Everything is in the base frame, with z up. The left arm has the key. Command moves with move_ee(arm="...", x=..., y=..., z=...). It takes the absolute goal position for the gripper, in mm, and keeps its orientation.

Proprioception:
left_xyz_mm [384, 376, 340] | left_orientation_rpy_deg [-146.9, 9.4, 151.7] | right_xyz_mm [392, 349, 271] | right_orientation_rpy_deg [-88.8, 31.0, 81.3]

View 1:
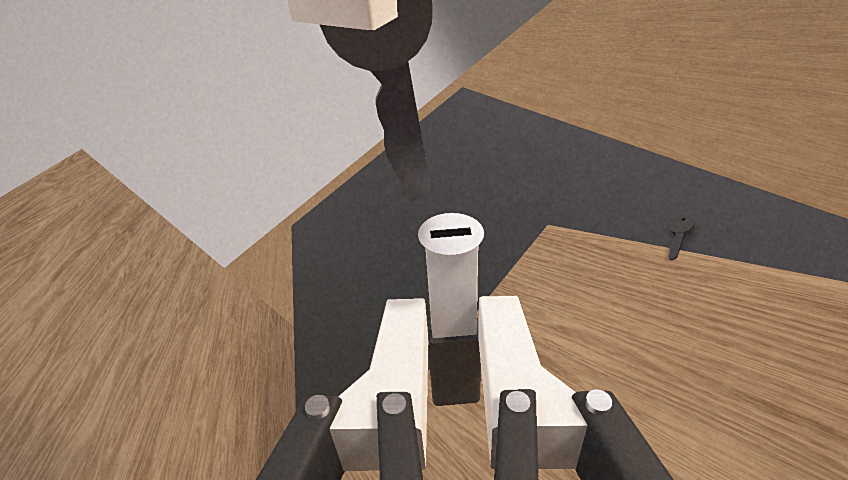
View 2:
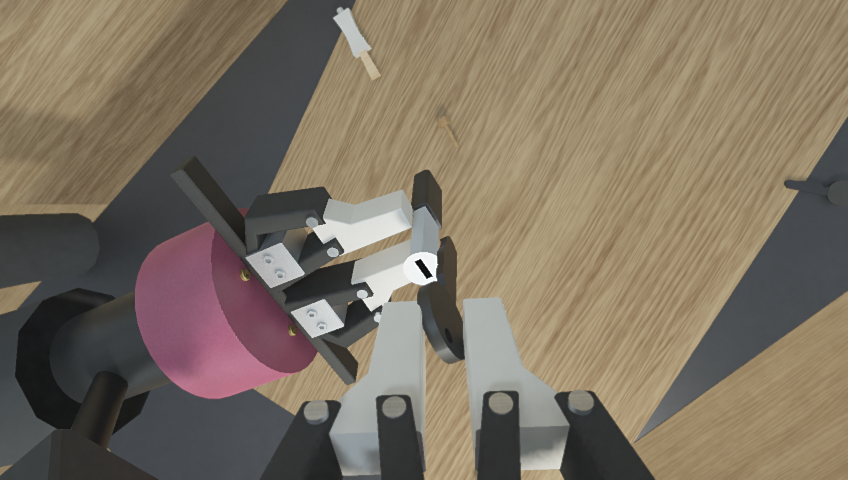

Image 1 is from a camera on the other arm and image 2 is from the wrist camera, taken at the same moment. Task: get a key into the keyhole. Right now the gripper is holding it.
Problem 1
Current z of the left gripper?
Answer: 340 mm
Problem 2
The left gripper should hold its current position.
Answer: move_ee(arm="left", x=384, y=376, z=340)
